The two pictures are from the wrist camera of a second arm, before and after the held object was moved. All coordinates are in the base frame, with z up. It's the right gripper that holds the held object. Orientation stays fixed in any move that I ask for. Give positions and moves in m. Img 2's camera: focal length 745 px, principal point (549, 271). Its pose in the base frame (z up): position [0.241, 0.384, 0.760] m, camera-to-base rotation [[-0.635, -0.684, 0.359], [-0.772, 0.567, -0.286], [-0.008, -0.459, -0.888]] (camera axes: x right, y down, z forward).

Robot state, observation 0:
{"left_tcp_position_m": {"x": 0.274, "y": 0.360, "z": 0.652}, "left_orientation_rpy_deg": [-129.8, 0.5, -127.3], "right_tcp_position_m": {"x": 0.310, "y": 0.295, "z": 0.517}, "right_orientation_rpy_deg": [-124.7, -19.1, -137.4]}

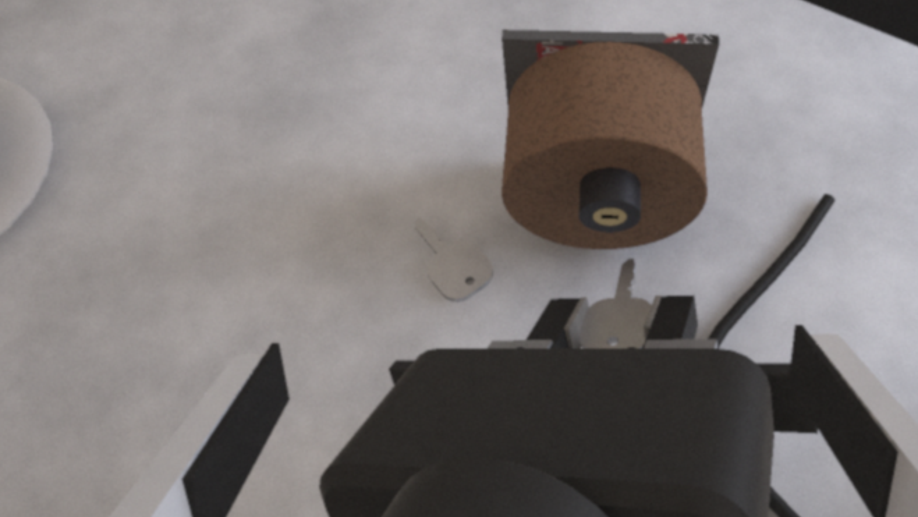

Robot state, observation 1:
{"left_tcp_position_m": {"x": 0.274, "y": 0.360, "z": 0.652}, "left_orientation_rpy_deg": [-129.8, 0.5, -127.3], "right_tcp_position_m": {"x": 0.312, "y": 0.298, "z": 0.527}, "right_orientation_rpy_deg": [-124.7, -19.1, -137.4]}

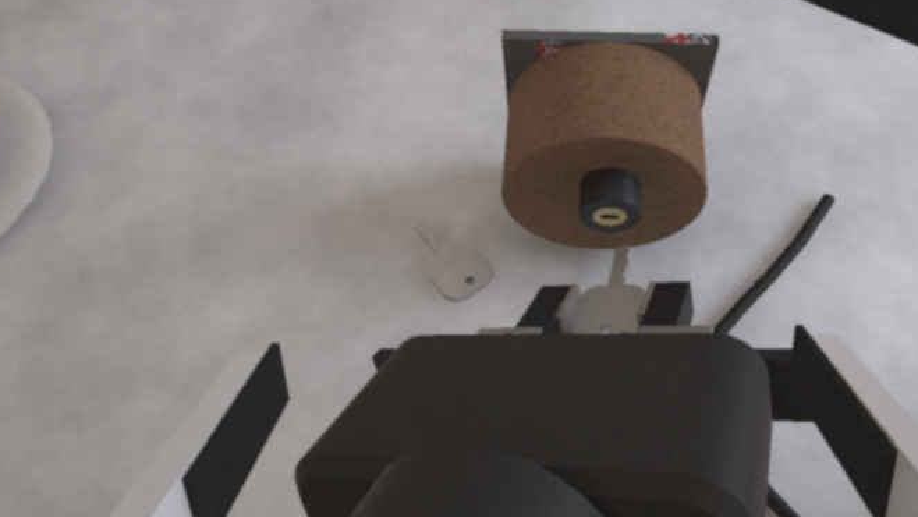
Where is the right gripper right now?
{"x": 0.312, "y": 0.298, "z": 0.527}
